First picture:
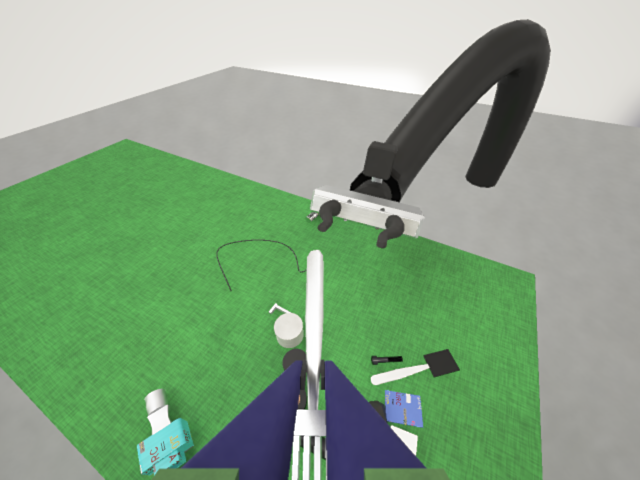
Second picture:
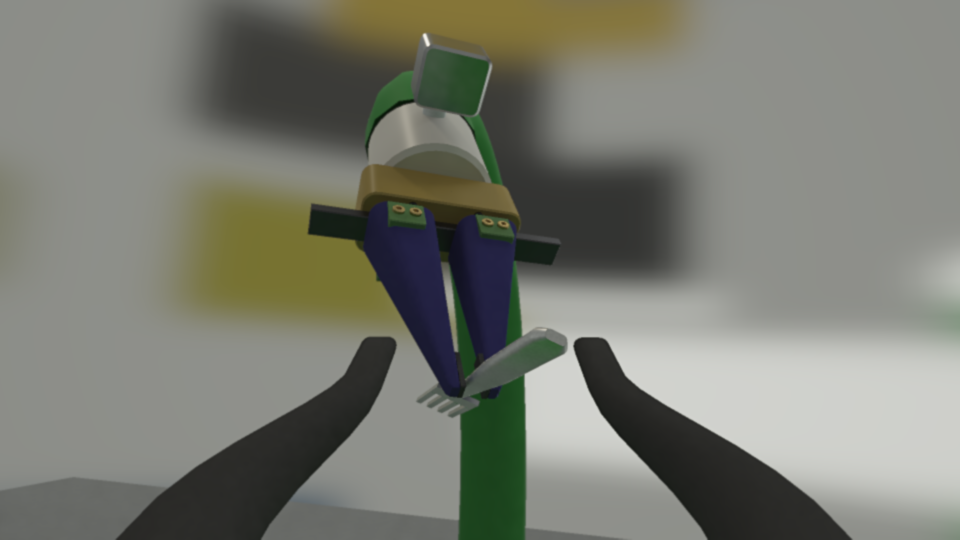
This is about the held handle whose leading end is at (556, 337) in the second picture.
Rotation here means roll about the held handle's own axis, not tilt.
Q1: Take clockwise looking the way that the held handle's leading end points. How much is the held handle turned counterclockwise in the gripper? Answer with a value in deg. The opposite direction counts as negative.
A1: 21
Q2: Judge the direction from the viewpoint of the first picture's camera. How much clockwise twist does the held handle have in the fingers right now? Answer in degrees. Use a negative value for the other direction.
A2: -21
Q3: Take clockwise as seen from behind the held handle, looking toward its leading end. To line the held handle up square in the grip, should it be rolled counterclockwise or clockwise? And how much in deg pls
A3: Clockwise, 21 degrees
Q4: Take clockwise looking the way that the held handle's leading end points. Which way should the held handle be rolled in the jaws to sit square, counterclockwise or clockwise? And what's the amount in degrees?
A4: Clockwise, 21 degrees
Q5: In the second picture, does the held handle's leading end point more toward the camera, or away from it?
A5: Toward
